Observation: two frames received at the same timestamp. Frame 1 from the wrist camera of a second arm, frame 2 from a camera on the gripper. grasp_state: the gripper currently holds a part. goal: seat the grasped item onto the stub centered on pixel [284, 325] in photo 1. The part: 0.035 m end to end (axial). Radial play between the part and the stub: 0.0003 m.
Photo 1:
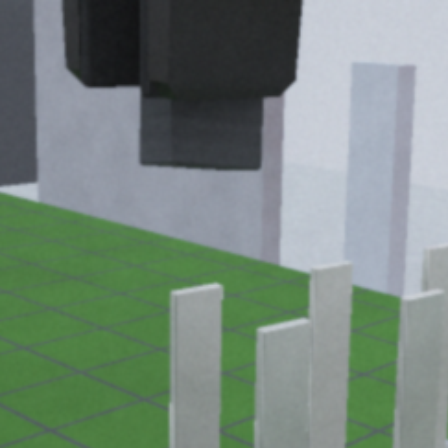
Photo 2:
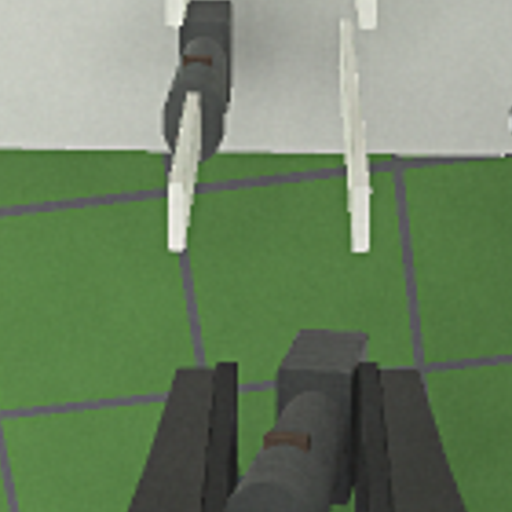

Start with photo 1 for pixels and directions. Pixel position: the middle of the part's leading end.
(201, 167)

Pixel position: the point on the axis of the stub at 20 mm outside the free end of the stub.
(289, 155)

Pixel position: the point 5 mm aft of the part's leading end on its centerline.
(202, 121)

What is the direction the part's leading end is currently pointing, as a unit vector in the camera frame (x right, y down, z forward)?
[-0.03, 1.00, 0.00]

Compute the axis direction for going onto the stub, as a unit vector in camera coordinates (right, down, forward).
[-0.04, 0.98, 0.20]

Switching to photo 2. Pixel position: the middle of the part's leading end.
(332, 391)

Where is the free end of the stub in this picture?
(361, 219)

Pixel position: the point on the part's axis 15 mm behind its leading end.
(307, 450)

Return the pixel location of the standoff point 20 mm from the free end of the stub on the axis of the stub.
(369, 300)

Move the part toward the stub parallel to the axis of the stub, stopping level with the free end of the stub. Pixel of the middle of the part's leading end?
(329, 308)

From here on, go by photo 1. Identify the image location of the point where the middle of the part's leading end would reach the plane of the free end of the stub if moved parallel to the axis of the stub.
(199, 333)

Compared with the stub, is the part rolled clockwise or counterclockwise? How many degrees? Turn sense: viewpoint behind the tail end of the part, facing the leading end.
1° counterclockwise

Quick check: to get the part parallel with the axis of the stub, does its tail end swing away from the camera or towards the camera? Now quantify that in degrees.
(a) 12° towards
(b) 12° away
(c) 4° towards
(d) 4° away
a

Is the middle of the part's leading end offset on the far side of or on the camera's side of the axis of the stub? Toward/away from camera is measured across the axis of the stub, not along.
camera's side

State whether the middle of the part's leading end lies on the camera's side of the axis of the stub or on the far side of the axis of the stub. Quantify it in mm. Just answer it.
3.3 mm to the camera's side
